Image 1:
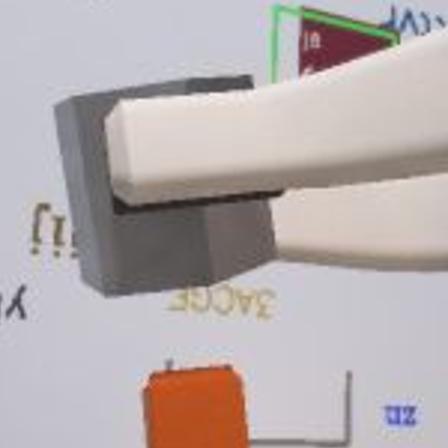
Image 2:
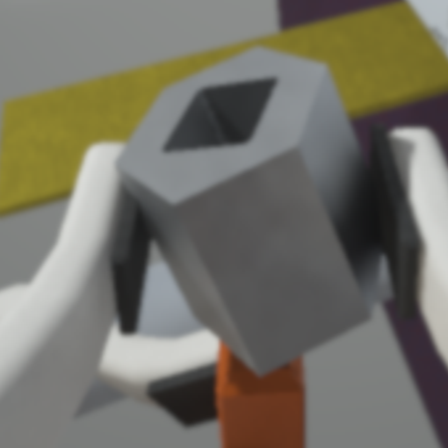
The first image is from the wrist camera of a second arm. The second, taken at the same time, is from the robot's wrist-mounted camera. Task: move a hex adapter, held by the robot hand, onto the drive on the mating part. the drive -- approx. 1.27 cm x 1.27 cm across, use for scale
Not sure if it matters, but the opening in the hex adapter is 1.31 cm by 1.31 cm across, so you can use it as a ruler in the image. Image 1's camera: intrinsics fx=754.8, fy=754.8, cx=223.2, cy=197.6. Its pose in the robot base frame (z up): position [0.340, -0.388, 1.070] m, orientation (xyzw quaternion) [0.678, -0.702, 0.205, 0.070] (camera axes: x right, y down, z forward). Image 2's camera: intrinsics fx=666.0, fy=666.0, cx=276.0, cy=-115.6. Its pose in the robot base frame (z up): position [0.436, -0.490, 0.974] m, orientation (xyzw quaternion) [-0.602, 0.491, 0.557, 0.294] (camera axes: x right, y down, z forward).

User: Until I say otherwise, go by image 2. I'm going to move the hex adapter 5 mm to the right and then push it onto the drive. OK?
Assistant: No. That move goes the wrong way. Swing the hex adapter's tail end 19° to the right and 6° nearer to the camera, pivoting on its leading end. Turn it 19° anticlockwise, as seen from its tail end. Shift the hex adapter 5 mm to the left. Then slide it straight on.
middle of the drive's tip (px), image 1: (188, 370)
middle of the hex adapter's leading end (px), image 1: (178, 271)
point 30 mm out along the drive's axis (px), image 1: (170, 164)
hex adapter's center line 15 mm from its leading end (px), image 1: (163, 173)
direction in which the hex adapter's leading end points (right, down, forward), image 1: [0.14, 0.99, 0.09]
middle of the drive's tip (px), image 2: (259, 340)
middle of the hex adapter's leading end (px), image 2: (293, 269)
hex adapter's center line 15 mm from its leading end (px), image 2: (255, 186)
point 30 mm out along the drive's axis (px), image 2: (253, 186)
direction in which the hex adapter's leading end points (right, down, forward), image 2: [0.35, 0.90, 0.26]
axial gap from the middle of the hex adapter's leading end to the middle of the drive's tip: 15 mm
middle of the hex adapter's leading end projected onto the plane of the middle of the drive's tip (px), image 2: (294, 340)
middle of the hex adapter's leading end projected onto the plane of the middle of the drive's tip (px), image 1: (186, 371)
